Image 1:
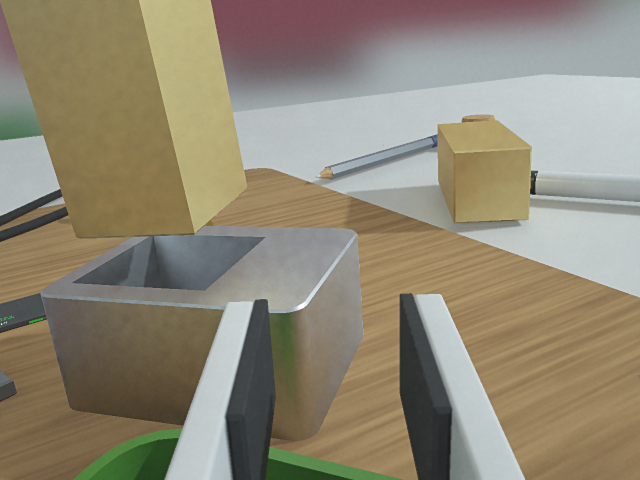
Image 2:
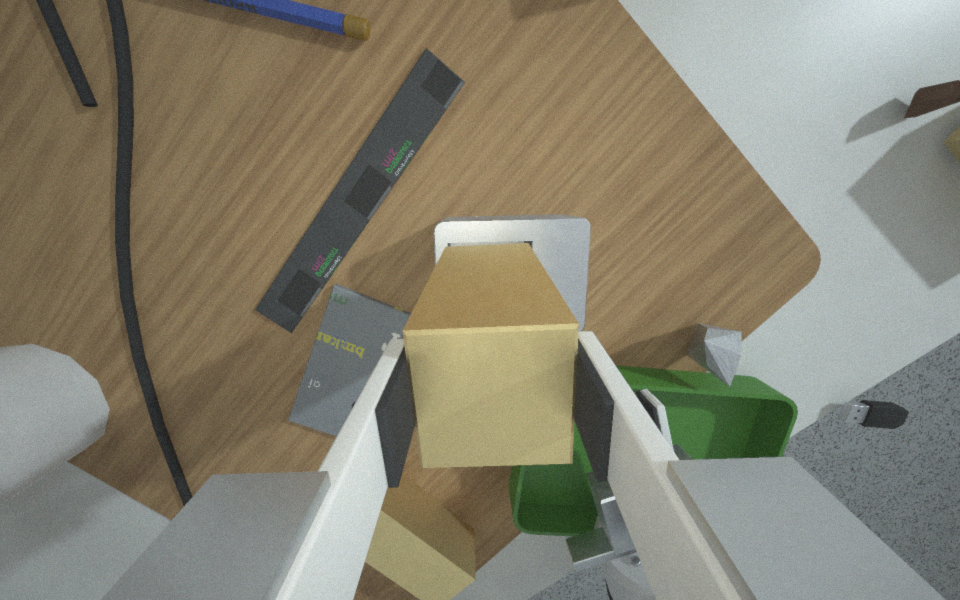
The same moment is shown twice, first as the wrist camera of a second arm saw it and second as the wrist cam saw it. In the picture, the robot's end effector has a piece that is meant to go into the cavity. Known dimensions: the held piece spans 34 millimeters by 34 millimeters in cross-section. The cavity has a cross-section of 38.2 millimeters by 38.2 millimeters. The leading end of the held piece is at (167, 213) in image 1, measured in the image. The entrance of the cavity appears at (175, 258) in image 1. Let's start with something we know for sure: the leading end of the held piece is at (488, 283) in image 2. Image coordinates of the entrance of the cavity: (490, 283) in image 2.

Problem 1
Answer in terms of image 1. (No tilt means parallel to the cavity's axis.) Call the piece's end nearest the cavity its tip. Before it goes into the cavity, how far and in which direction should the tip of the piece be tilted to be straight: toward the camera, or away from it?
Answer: 2° toward the camera
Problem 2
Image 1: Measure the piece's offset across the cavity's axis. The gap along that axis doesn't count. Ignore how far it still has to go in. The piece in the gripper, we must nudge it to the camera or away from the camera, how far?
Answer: To the camera, 3 mm.
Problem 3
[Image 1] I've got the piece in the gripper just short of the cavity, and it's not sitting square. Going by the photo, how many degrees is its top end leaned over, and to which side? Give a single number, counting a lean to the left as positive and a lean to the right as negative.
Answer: 4°
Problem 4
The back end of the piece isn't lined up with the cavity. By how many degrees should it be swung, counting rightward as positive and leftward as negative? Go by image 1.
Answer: +4°
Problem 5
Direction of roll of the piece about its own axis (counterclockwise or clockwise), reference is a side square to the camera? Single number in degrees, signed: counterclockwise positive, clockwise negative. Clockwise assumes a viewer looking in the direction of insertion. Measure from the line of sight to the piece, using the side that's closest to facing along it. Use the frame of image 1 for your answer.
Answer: -33
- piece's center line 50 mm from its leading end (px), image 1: (118, 19)
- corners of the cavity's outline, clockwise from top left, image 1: (71, 283), (153, 234), (266, 237), (204, 290)
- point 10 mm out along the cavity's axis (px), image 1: (169, 223)
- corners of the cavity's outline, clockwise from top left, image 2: (447, 243), (532, 240), (531, 321), (451, 323)
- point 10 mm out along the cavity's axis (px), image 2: (492, 288)
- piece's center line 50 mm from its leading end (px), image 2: (490, 333)
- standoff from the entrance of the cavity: 12 mm
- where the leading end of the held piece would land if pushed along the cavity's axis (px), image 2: (486, 278)
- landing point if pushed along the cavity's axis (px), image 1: (174, 254)
